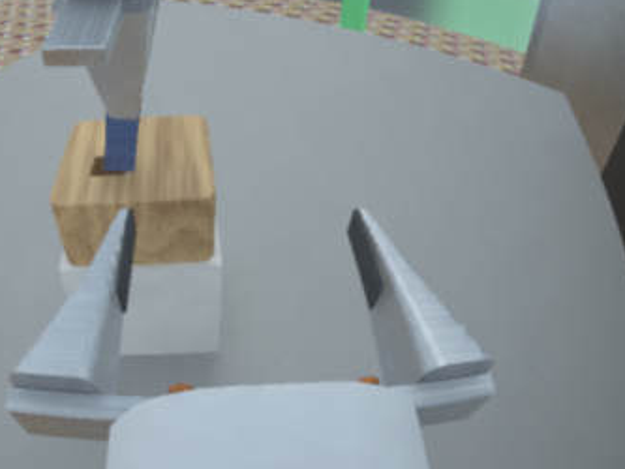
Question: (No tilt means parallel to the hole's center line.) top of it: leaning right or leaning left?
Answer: right
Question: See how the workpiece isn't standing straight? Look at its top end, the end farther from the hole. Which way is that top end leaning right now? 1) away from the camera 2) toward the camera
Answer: 2
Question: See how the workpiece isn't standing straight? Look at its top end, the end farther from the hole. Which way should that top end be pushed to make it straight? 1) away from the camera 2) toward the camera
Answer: 1
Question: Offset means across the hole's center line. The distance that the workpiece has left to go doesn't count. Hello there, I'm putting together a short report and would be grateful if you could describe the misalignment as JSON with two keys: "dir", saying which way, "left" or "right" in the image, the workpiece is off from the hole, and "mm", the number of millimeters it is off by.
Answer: {"dir": "right", "mm": 5.0}
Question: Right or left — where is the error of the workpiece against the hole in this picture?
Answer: Right
